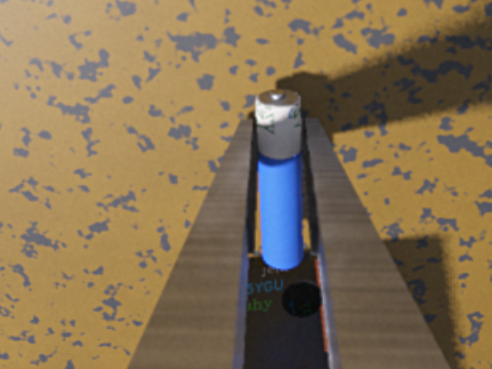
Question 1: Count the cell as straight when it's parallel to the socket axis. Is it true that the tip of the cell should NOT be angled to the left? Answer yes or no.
yes
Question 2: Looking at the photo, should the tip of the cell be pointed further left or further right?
It should be pointed further right.
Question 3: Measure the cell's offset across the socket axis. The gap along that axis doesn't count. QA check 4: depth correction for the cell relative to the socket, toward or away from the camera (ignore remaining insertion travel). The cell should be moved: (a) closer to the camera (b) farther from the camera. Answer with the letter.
a
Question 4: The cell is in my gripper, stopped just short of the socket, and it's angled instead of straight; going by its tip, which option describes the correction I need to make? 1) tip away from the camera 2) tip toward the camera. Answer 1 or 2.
1
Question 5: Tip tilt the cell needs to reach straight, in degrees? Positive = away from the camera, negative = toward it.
+4°
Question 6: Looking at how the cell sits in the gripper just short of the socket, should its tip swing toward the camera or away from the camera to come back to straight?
Its tip should swing 4° away from the camera.
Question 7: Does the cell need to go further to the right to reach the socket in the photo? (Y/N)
Y
